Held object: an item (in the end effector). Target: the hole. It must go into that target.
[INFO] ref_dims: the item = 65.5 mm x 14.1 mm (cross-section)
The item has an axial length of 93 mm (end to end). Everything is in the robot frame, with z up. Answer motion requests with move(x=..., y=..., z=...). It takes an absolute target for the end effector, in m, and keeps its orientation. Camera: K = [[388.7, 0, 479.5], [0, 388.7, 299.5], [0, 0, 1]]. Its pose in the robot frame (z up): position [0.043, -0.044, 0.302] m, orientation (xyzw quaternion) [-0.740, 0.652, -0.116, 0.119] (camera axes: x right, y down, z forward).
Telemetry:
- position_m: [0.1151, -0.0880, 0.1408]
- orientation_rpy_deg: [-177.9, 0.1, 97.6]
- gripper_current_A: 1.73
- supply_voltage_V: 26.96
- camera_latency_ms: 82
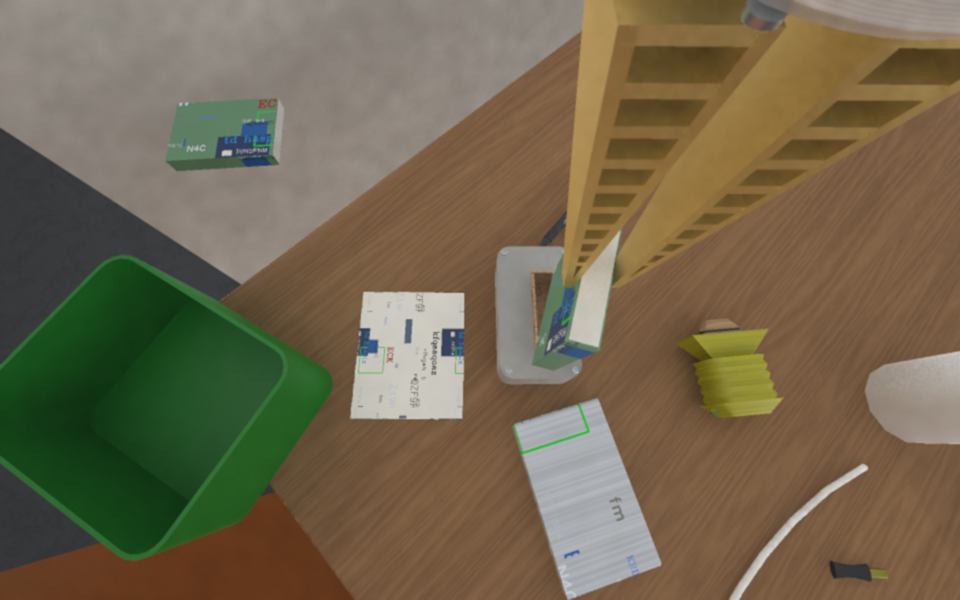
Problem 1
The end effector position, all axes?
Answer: [0.1151, -0.0880, 0.1408]
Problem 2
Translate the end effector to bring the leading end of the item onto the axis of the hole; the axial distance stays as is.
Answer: move(x=0.1238, y=-0.0870, z=0.1408)
